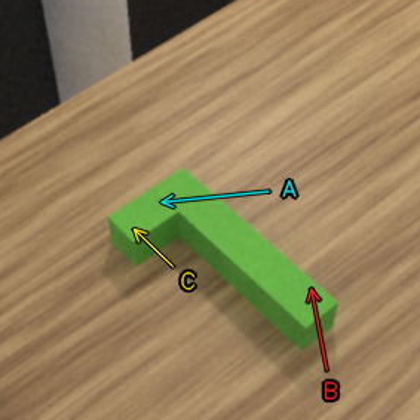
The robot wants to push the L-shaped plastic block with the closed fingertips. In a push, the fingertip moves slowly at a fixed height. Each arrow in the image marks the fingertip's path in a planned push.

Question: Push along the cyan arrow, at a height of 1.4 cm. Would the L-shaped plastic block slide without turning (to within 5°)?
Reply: No.

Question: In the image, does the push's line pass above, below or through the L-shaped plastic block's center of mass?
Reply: Above it
